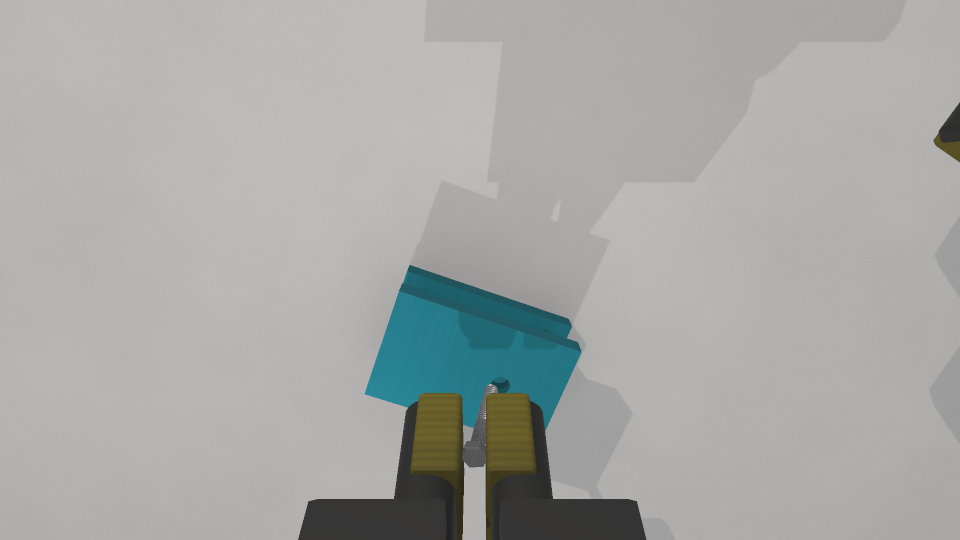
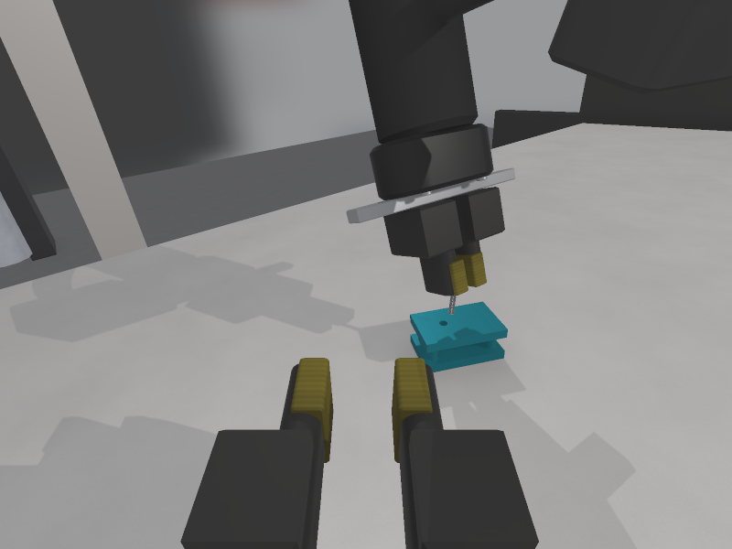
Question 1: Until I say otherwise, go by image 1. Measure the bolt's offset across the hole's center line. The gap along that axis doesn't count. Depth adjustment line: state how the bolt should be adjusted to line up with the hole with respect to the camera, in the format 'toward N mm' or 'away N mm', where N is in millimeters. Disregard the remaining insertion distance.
away 3.3 mm
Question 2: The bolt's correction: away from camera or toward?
Away from the camera.
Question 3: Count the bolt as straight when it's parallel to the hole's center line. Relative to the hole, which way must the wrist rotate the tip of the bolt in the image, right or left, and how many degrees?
Left, 9.8 degrees
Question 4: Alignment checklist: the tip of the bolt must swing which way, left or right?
left
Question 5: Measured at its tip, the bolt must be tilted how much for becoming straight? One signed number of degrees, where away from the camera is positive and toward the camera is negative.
+3.6°
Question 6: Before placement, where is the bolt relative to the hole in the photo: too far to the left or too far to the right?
It's too far to the left.
